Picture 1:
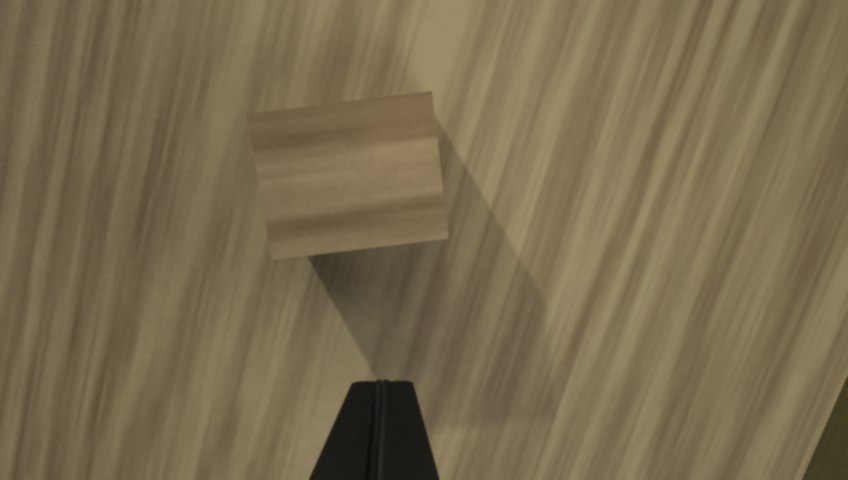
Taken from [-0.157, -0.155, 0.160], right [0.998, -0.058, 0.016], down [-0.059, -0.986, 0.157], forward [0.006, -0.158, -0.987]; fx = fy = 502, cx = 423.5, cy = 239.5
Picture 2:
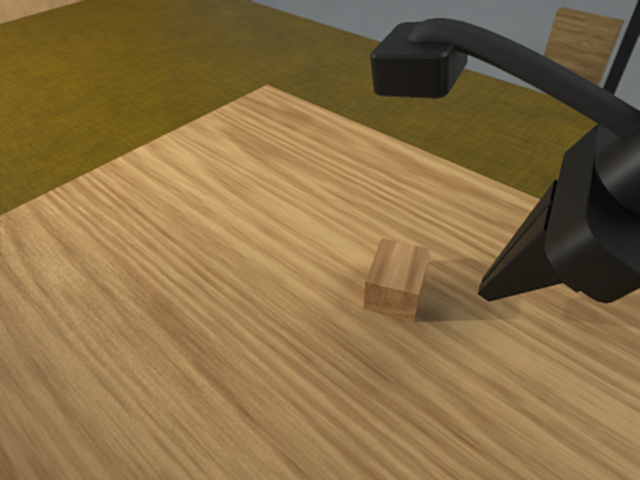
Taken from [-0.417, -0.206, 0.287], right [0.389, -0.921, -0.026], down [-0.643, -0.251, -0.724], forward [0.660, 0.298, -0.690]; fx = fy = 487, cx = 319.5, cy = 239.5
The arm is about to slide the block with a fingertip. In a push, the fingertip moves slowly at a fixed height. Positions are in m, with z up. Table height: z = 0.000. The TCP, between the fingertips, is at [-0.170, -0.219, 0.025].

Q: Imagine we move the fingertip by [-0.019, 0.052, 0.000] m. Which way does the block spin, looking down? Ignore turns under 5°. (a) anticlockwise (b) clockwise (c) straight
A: b

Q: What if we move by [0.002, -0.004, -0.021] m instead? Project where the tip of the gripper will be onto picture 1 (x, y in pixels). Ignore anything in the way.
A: [393, 373]

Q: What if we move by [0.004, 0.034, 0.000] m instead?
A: [388, 272]

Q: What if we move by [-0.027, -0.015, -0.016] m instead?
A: [304, 415]
